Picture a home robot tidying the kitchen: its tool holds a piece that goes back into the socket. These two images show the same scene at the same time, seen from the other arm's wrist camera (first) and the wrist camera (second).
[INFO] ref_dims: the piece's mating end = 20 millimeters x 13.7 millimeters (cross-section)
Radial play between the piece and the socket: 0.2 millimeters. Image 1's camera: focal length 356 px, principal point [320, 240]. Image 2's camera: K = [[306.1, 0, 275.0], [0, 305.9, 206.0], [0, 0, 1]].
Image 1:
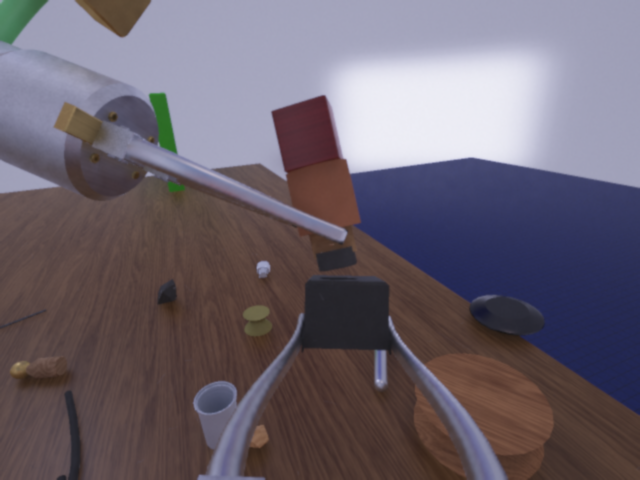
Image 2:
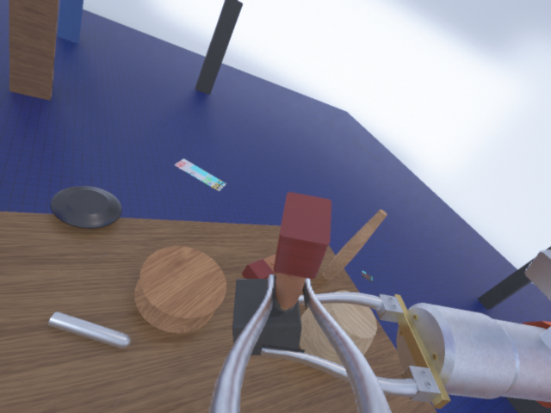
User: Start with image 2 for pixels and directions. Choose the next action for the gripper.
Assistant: Swing the piece's tail end 5° left and 13° away from the camera, pivoting on its tip. Turn it 10° counterclockwise, as seen from its tail end. Move the piece 7.5 mm left and 0.5 mm toward the camera. Then push it straight in.
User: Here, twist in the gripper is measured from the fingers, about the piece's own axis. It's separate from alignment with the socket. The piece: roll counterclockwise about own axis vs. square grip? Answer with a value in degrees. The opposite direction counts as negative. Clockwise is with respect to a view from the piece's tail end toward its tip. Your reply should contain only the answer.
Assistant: -8
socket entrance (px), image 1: [338, 278]
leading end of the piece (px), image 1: [338, 267]
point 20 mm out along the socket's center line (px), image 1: [338, 240]
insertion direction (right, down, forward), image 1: [-0.02, 1.00, -0.03]
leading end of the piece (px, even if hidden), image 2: [285, 298]
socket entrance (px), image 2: [273, 304]
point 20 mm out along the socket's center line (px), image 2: [274, 283]
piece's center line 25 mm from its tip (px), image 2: [290, 278]
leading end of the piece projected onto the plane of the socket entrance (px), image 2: [284, 304]
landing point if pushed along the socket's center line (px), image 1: [338, 279]
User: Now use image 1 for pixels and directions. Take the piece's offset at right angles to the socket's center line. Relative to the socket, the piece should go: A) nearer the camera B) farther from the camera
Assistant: B
